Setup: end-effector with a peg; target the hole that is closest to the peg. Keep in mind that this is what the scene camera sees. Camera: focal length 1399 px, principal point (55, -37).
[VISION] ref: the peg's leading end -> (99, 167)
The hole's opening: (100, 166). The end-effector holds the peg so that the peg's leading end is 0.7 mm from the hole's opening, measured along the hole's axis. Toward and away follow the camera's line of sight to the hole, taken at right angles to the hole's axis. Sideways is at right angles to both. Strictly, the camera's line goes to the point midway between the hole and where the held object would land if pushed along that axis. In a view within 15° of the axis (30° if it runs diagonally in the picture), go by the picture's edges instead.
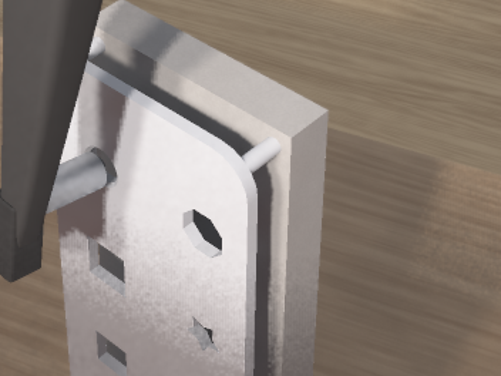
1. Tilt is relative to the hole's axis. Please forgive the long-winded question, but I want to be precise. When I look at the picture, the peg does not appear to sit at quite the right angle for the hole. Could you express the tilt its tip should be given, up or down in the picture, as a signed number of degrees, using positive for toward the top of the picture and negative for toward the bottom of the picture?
+8°
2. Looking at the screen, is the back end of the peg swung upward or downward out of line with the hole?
upward
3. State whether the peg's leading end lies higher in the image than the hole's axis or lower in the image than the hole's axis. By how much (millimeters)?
higher, 0.1 mm
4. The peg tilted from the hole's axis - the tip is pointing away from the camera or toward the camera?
away
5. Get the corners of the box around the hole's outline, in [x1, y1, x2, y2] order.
[87, 149, 114, 184]
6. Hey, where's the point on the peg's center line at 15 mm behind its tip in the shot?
(58, 186)
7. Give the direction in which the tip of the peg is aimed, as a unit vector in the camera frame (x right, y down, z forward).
[0.77, -0.26, 0.58]
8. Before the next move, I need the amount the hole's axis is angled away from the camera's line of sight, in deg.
60°
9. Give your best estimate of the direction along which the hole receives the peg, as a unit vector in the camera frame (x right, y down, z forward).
[0.73, -0.41, 0.54]
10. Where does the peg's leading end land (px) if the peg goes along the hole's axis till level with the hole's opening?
(100, 166)
